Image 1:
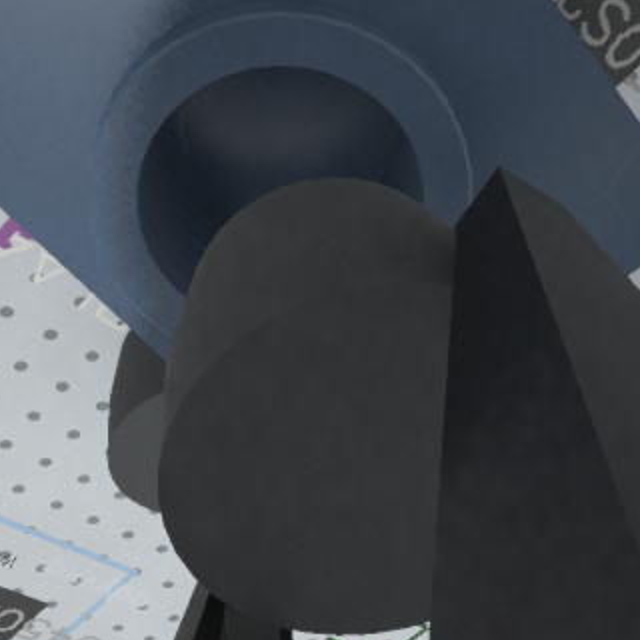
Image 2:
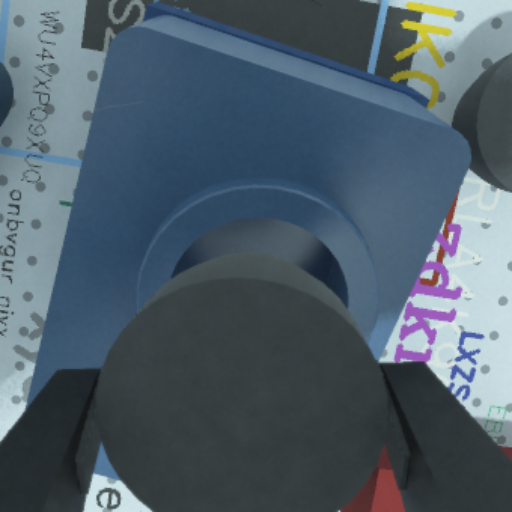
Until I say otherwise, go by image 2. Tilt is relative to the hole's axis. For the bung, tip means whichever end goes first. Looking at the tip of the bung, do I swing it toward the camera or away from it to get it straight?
Toward

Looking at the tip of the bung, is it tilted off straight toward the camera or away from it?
Away

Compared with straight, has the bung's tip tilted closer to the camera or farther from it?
Farther from the camera.

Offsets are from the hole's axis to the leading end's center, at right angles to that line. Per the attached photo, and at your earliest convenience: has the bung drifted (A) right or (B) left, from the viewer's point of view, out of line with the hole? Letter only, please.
B

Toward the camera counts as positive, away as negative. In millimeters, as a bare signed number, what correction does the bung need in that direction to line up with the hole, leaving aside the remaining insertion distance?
-3.7

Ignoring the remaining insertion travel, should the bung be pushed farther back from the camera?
Yes.

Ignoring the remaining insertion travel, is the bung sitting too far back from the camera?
No.

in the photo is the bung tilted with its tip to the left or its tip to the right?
right

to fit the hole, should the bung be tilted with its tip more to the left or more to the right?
left

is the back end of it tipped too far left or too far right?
left
